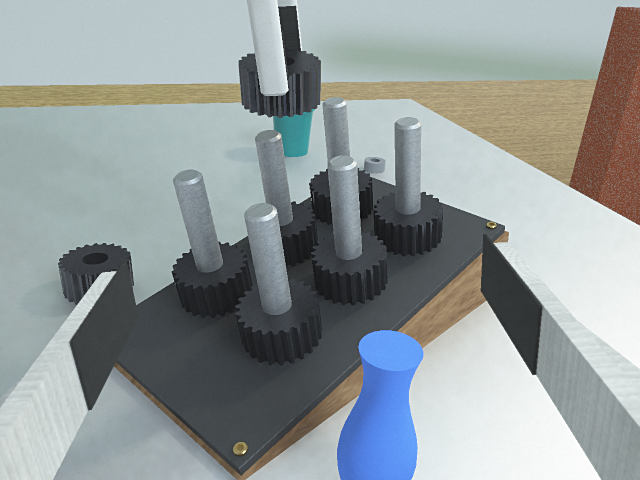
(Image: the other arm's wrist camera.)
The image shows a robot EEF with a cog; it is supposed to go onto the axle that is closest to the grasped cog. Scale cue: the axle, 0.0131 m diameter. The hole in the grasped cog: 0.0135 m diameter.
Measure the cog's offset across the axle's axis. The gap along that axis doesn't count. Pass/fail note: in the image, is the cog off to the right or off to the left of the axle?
Off to the right
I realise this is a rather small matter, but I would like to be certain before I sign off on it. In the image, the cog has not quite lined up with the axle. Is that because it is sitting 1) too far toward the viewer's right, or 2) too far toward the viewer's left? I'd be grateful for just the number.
1
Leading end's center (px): (281, 101)
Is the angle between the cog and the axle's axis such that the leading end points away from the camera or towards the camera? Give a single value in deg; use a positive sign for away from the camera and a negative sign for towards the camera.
1
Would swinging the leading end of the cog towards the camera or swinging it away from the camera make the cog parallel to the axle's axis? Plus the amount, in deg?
1 deg towards
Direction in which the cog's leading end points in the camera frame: [-0.01, 0.81, 0.59]
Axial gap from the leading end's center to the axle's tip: 16.7 mm
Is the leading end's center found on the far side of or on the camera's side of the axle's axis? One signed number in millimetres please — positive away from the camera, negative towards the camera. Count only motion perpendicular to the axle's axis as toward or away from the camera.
-2.1
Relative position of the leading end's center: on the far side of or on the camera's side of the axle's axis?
Camera's side
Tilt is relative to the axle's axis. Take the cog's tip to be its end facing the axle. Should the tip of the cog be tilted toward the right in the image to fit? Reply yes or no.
yes
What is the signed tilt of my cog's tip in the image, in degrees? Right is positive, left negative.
-5°
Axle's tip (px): (267, 134)
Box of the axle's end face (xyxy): [257, 129, 278, 139]
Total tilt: 5 deg
